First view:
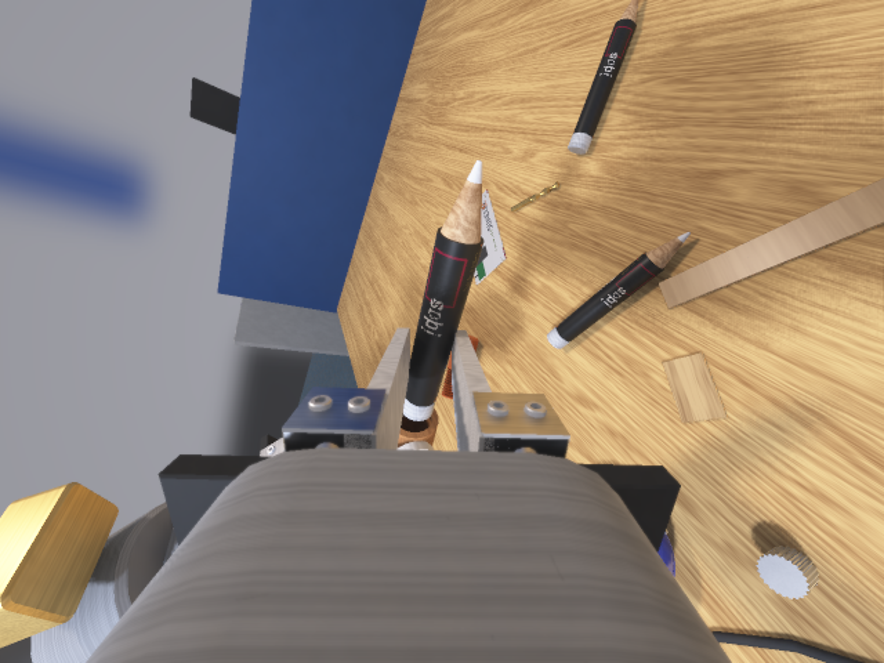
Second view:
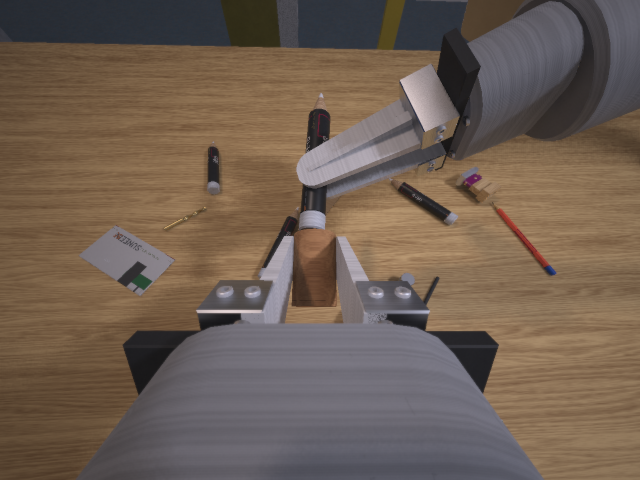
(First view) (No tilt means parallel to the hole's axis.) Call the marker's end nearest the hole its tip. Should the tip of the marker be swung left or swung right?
It should be swung right.
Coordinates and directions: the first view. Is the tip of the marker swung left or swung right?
It's swung left.
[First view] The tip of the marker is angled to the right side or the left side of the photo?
It is angled to the left side.
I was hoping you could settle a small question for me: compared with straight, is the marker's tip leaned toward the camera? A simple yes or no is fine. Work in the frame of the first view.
No
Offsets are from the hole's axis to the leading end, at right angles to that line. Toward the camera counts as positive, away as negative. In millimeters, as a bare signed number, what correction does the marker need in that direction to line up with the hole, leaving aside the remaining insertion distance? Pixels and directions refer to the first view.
3
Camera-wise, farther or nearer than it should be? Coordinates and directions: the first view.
Farther
